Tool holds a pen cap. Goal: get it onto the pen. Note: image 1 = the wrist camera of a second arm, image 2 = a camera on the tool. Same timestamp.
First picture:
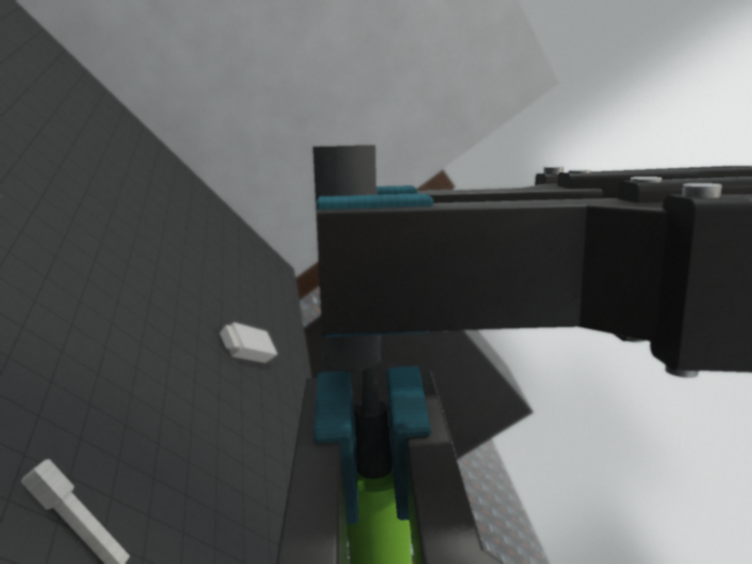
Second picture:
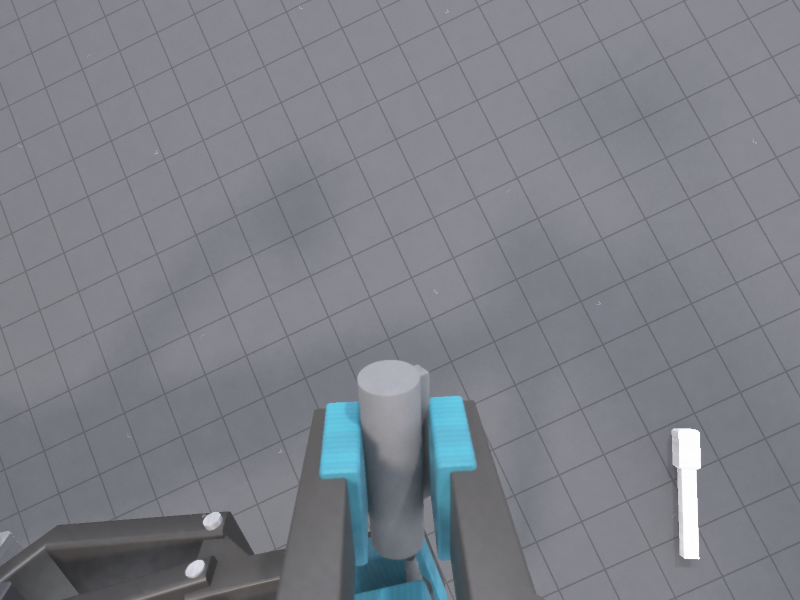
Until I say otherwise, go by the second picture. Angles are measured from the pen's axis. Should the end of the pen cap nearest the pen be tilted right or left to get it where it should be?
right

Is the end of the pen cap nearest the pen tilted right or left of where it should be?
left

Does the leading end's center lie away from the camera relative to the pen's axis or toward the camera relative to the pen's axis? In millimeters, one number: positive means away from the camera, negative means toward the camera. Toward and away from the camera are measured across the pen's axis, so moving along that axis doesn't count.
3

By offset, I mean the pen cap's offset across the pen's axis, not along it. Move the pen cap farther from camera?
No

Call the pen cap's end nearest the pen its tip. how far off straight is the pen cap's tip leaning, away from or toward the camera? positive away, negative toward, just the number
+2.7°

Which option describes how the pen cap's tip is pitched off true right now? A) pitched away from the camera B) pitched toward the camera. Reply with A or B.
A
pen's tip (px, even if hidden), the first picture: (368, 365)
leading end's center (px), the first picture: (351, 361)
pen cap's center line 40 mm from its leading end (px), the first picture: (344, 146)
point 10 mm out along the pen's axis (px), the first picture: (364, 318)
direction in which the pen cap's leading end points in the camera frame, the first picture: [0.02, 0.97, 0.24]
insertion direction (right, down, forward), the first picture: [0.05, 0.94, 0.34]
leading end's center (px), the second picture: (397, 538)
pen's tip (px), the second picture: (410, 556)
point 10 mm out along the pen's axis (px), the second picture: (403, 520)
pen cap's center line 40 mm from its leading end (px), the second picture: (388, 377)
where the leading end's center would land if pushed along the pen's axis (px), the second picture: (399, 546)
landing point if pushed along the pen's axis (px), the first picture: (352, 371)
